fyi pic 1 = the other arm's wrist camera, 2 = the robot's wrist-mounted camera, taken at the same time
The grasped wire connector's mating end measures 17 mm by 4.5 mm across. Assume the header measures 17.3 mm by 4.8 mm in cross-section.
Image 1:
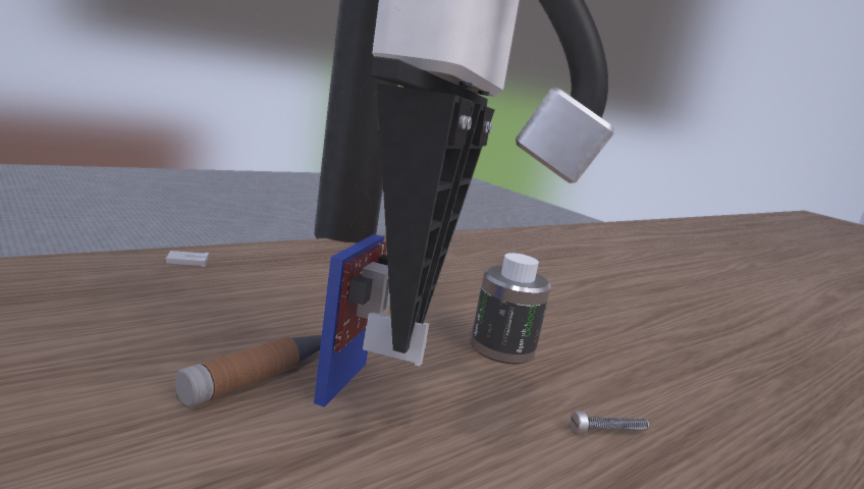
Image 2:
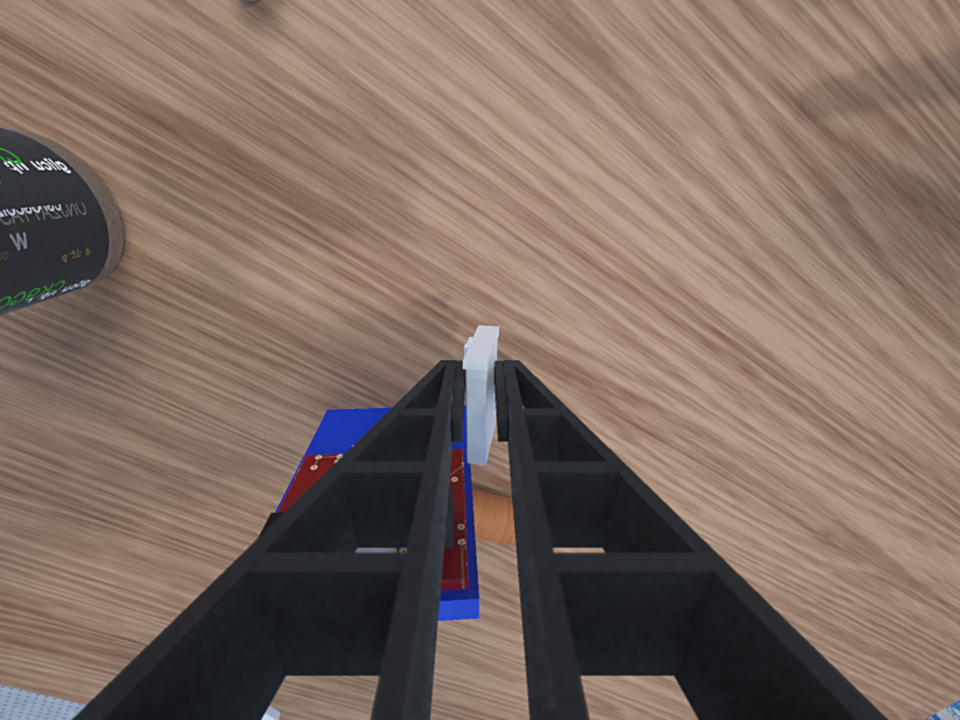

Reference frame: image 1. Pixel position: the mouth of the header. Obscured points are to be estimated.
(386, 294)
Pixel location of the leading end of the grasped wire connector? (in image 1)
(367, 330)
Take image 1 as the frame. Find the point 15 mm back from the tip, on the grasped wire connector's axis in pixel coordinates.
(397, 338)
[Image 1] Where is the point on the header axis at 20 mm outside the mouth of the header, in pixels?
(424, 304)
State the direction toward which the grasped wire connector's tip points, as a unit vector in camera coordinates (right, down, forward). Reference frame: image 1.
[-0.95, -0.18, 0.26]
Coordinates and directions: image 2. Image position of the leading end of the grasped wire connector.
(482, 442)
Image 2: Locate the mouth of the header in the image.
(368, 476)
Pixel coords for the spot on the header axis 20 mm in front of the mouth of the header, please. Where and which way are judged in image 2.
(358, 401)
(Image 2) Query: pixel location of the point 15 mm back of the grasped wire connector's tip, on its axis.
(482, 390)
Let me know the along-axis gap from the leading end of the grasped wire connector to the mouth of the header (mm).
2.4 mm
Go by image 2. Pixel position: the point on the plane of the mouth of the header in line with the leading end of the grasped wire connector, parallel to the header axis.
(482, 450)
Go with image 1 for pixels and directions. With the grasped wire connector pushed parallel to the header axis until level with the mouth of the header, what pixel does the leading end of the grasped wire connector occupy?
(362, 329)
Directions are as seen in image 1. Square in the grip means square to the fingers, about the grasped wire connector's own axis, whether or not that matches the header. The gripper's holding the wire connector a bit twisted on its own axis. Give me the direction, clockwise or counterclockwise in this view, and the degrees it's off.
Clockwise, 9°
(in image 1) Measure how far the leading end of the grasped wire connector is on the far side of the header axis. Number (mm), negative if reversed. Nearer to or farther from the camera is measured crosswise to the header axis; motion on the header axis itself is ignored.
-20.6
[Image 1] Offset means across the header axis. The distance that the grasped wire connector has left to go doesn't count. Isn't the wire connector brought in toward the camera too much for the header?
Yes
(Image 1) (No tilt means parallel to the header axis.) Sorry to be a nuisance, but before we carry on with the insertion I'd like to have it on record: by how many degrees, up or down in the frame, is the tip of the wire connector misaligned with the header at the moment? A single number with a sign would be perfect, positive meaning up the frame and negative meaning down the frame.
-3°
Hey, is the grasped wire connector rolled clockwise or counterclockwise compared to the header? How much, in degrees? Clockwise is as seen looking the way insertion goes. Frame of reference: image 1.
Clockwise, 13°
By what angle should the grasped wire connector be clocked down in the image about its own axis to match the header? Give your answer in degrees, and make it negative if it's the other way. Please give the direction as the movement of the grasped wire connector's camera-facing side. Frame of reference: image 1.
+13
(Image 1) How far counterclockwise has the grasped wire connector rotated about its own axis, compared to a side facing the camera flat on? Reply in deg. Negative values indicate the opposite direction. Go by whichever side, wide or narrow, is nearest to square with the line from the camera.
+13
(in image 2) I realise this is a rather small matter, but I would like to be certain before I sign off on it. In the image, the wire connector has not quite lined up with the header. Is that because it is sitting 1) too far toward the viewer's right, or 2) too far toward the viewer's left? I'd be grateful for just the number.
1
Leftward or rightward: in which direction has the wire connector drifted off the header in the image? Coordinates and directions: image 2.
Rightward
